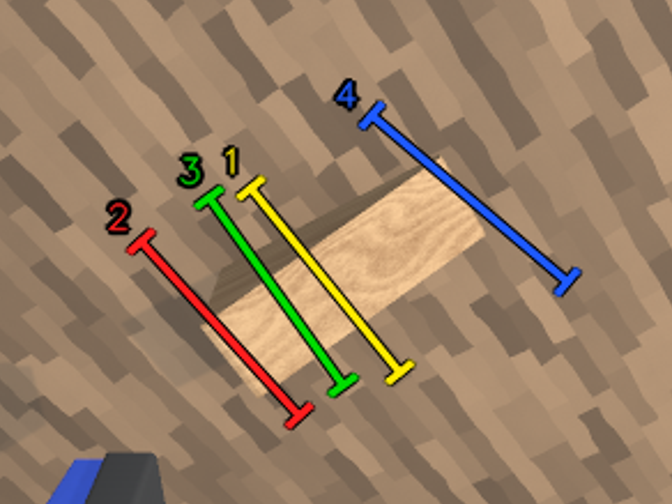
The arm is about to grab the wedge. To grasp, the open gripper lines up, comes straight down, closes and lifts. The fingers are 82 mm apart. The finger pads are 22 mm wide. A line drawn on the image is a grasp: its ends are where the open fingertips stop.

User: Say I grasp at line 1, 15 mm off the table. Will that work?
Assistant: Yes
